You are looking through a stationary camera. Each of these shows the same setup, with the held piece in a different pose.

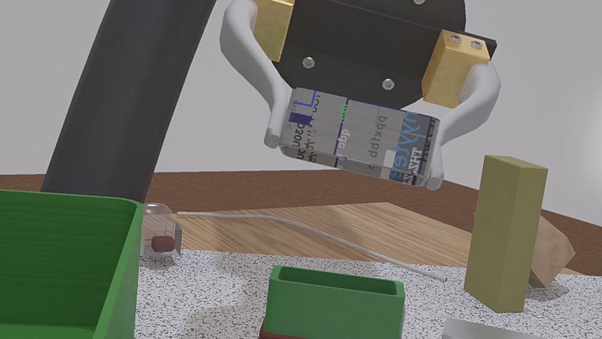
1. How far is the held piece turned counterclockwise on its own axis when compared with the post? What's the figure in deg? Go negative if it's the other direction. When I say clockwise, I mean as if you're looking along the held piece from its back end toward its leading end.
-3
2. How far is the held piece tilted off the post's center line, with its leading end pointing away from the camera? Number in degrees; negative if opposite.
-20
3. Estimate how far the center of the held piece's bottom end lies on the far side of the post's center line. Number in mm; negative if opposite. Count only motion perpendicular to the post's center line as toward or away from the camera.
0.1
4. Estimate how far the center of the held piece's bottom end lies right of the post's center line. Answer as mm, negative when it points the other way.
-0.1
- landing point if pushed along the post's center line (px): (337, 280)
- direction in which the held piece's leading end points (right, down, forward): [-0.24, 0.96, -0.17]

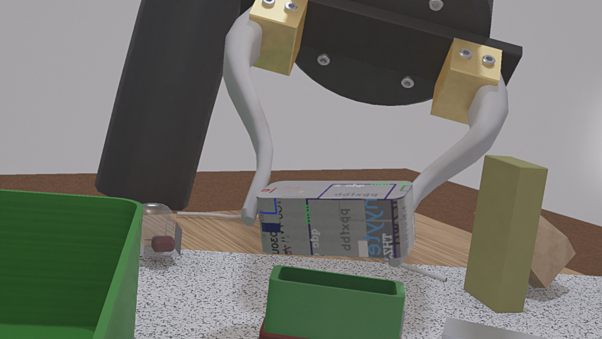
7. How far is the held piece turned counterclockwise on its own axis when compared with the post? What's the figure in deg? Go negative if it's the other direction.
-15
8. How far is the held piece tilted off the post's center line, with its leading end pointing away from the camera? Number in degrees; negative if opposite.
4
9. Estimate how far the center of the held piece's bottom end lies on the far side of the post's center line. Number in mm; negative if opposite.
-2.5
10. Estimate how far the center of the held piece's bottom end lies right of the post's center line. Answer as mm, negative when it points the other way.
-1.0
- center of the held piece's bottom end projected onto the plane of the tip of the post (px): (333, 282)
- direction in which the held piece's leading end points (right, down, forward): [0.09, 0.97, 0.23]

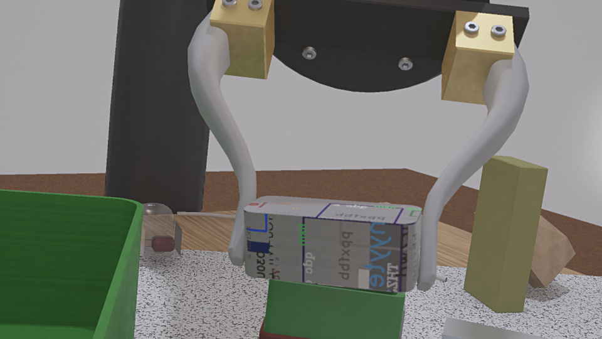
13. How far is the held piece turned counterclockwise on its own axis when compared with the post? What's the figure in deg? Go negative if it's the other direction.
-11
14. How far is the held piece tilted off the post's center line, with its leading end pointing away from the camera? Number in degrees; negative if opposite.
2
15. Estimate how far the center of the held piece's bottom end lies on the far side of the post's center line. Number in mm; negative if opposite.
-26.1
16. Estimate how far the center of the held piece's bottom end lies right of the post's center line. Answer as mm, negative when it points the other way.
-1.7
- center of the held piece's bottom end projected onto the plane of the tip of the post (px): (327, 313)
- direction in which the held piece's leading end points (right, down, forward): [0.00, 0.98, 0.20]

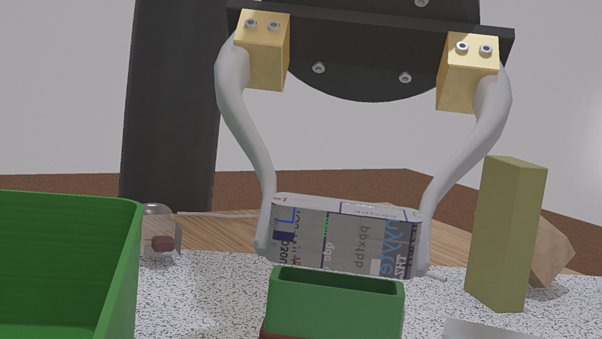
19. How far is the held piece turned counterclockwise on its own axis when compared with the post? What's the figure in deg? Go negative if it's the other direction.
0
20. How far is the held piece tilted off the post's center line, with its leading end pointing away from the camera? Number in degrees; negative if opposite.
0
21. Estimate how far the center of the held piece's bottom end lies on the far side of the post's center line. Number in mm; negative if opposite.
0.0
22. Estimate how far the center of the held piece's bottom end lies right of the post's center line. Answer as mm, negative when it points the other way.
0.0
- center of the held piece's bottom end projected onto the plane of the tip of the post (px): (337, 280)
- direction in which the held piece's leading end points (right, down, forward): [-0.11, 0.98, 0.18]

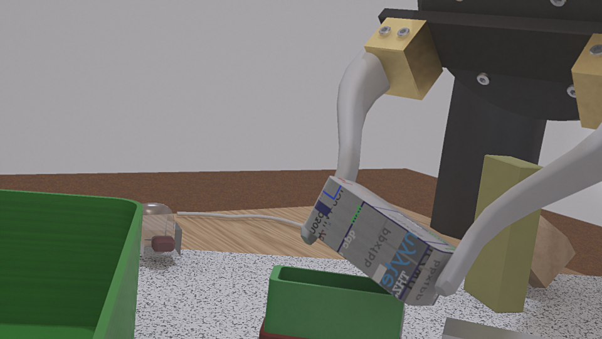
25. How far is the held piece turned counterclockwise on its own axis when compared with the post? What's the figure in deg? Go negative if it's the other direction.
-38
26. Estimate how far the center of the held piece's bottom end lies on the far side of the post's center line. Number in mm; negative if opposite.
-2.7
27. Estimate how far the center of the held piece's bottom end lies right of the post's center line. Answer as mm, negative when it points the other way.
7.6
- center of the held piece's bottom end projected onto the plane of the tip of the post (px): (363, 287)
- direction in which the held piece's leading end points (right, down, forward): [-0.44, 0.88, 0.17]

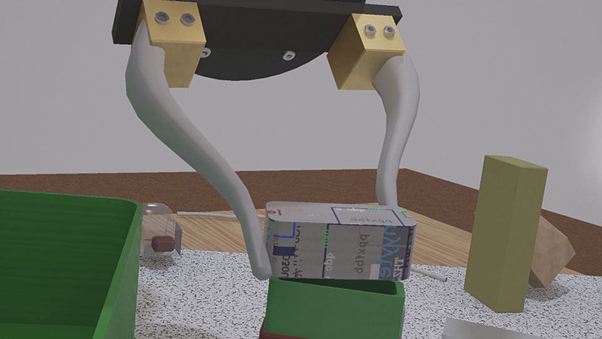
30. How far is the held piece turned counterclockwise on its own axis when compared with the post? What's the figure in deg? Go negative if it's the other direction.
12
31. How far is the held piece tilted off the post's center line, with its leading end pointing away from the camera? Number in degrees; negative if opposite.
5
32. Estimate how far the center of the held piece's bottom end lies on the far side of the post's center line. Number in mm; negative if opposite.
2.4
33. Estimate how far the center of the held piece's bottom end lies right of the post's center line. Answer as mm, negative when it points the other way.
-1.3
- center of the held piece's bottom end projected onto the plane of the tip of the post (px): (333, 277)
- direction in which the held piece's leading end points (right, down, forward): [-0.08, 0.96, 0.26]

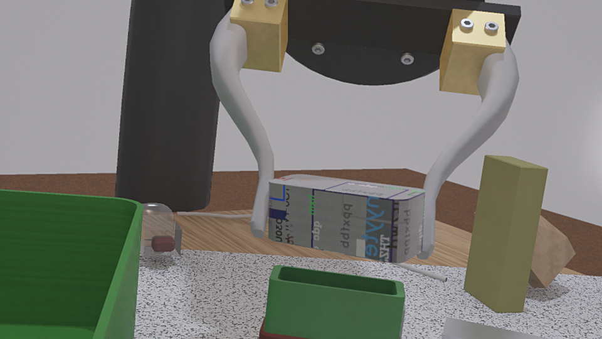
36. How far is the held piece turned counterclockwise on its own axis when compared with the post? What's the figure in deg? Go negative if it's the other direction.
-27
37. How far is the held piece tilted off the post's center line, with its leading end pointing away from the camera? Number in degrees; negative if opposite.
0
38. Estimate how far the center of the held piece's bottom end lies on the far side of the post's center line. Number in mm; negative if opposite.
-6.4
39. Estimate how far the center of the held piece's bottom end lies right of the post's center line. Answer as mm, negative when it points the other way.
0.3
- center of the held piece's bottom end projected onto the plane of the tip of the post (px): (337, 288)
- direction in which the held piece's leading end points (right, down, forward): [-0.02, 0.99, 0.16]

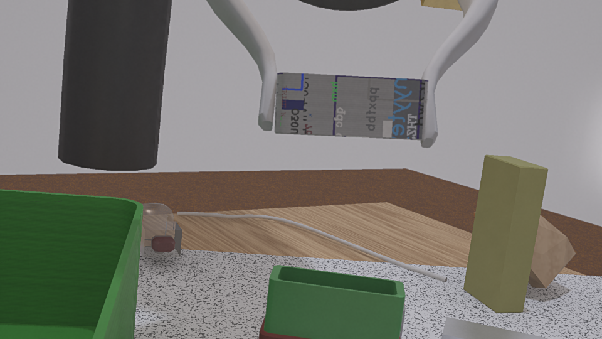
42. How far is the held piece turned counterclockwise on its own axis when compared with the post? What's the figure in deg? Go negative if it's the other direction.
7
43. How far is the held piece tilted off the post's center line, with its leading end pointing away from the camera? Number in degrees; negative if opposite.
-6
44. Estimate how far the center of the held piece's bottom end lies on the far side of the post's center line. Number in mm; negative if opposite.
4.4
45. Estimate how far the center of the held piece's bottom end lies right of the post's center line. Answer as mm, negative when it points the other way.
-2.1
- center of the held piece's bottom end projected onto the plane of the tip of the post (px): (330, 274)
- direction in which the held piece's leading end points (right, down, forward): [-0.05, 1.00, 0.06]
